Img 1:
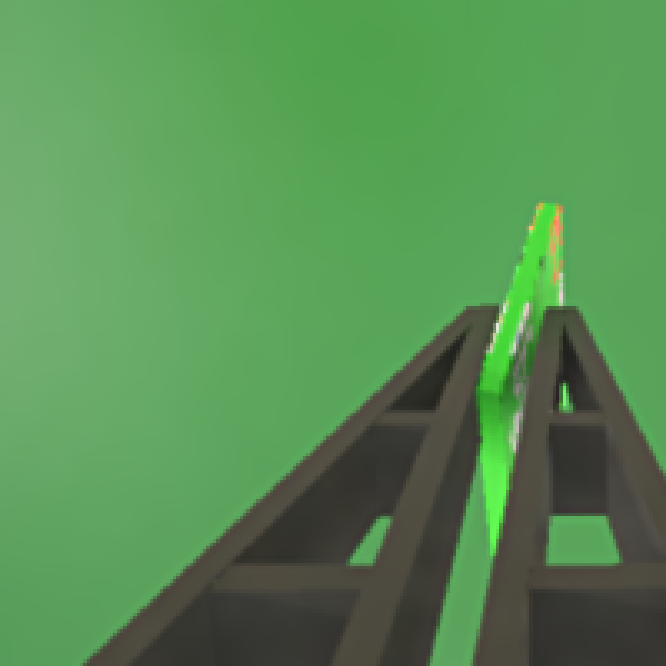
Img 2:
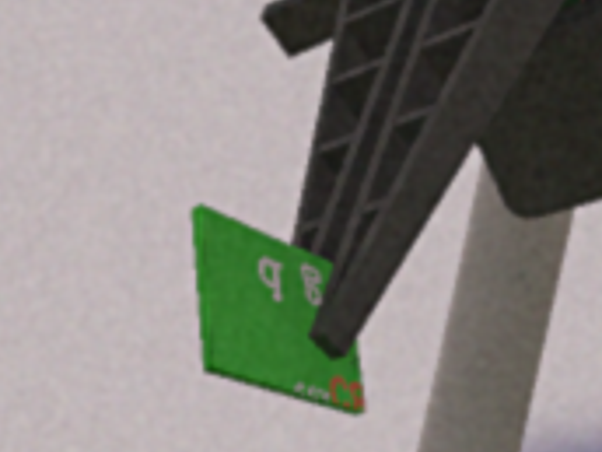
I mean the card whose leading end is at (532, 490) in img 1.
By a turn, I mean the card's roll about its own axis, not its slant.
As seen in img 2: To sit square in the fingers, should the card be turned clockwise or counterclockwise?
clockwise

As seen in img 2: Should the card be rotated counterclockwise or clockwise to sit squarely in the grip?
clockwise

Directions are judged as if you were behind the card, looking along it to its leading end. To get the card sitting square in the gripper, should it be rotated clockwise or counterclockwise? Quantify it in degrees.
counterclockwise, 9 degrees

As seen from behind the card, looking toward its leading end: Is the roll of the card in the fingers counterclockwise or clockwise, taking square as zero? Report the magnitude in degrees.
clockwise, 9 degrees
